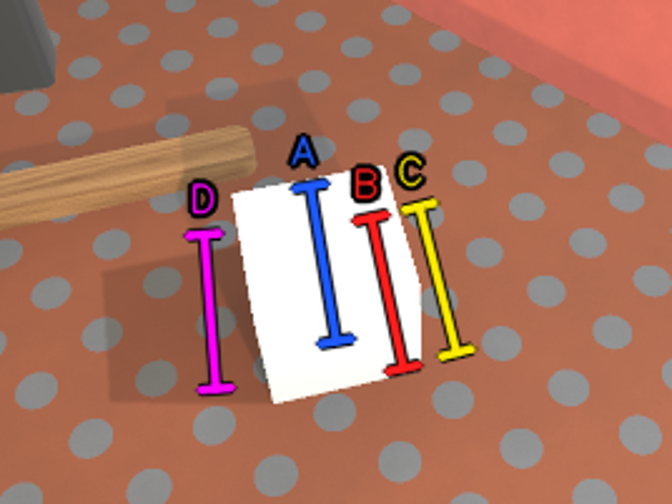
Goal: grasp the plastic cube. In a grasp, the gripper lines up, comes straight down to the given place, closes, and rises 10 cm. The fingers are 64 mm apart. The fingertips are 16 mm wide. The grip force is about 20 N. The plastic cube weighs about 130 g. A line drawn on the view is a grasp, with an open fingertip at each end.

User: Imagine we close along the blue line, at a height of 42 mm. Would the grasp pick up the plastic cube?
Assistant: Yes
